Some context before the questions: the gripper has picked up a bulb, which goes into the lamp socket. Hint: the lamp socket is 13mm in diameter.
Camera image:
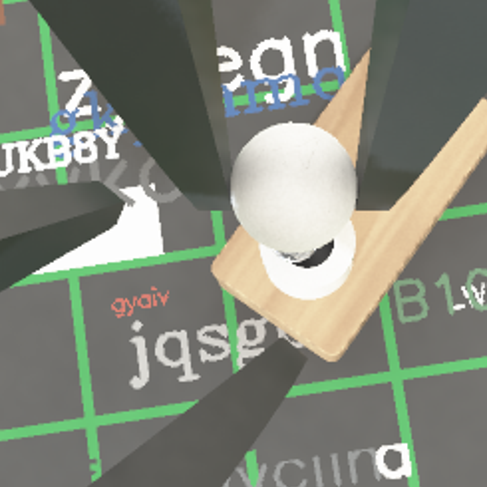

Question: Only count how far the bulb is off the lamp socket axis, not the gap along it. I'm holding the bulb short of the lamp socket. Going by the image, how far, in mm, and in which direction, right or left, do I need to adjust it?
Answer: 3 mm, right
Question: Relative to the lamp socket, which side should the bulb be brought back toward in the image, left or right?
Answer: Right
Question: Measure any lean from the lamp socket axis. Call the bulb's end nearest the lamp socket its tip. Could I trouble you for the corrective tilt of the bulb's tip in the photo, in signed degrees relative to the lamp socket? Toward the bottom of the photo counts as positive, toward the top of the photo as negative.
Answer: -7°
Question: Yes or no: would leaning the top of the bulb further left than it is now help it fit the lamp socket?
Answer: yes
